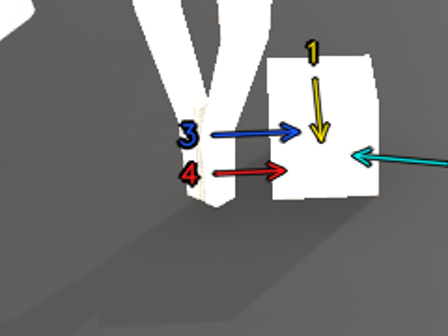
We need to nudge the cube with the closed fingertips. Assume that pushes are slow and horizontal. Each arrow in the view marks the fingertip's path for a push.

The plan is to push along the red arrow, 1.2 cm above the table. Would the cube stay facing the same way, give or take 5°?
No

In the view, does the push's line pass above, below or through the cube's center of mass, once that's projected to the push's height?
Below it

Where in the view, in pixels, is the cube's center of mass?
(322, 126)

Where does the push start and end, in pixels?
From (215, 173) to (283, 170)
